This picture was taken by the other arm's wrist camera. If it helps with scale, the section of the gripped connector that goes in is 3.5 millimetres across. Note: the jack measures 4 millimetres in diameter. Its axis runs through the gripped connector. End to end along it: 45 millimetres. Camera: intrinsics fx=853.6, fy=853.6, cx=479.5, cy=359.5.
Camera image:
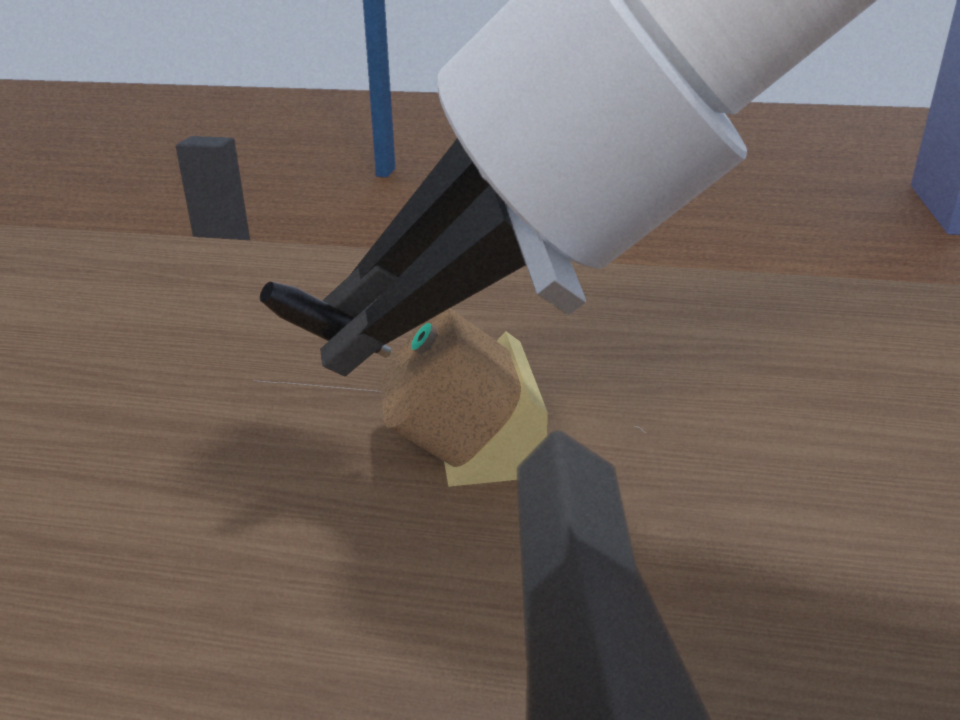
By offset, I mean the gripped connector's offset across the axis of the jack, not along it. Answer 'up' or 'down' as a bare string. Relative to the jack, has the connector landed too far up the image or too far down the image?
down

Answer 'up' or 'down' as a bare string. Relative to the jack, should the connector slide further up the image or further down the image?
up
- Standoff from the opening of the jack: 7 mm
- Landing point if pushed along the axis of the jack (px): [406, 364]
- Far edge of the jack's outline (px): [419, 335]
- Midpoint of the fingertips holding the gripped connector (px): [329, 341]
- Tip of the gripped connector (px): [388, 353]
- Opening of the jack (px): [421, 336]

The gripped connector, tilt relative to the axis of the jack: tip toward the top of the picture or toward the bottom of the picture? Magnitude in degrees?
Up, 5 degrees

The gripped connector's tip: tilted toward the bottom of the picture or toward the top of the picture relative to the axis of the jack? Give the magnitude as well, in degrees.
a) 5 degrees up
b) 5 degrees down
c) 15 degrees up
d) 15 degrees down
a
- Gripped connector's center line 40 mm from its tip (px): [280, 298]
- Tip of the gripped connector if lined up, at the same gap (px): [403, 324]
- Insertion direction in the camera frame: [0.75, 0.51, 0.42]
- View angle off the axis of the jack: 69 degrees

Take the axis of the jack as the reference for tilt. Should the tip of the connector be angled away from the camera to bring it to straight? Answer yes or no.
no

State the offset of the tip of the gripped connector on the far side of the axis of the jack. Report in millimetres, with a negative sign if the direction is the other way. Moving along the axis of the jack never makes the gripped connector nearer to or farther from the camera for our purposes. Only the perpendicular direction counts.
-3

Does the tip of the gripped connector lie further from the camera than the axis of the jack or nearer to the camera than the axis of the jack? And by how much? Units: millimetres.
Nearer, 3 mm
